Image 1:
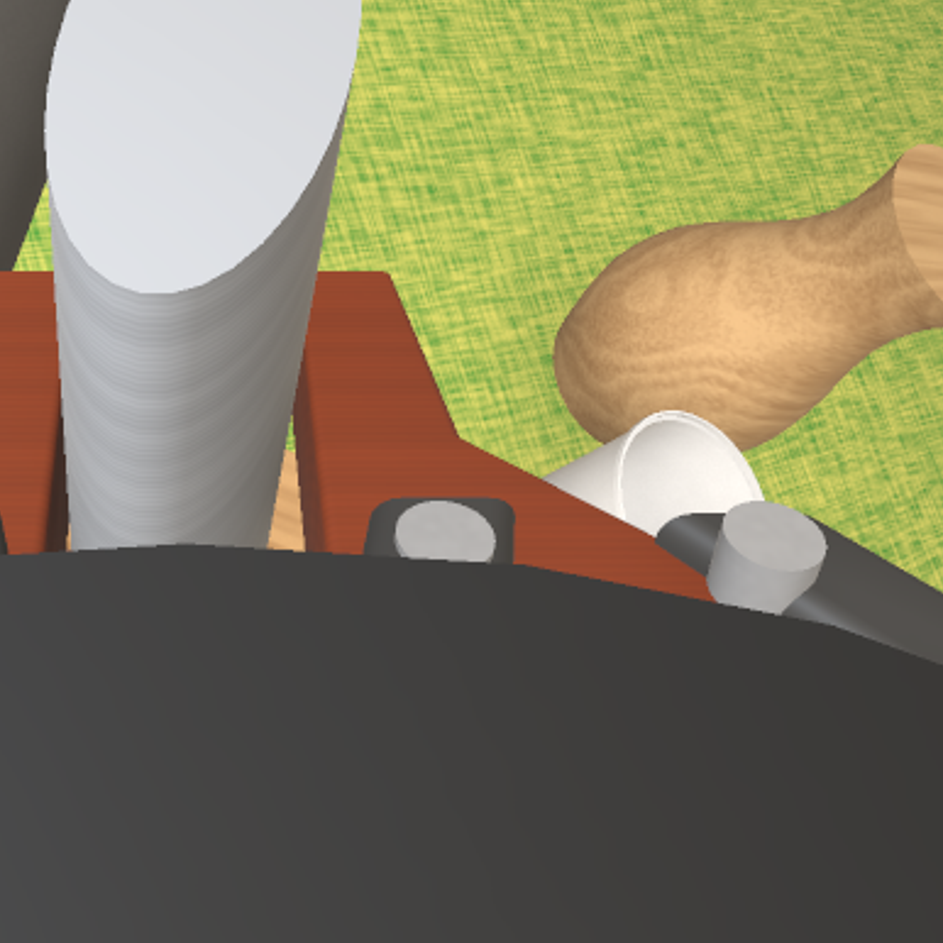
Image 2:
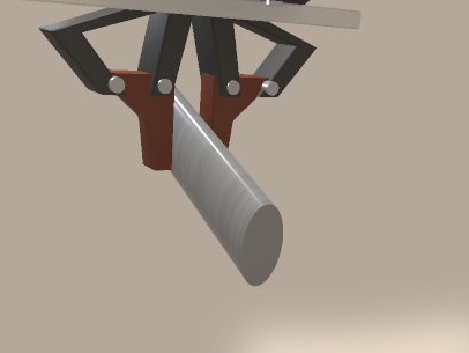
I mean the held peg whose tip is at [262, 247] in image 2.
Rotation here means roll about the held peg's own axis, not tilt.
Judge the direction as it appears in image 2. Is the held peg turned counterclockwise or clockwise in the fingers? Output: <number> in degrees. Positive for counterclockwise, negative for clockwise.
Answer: 11
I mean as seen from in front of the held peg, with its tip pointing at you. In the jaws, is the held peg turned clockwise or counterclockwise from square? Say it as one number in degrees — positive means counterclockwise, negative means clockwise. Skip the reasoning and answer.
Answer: 11
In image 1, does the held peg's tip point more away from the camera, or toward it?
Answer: away
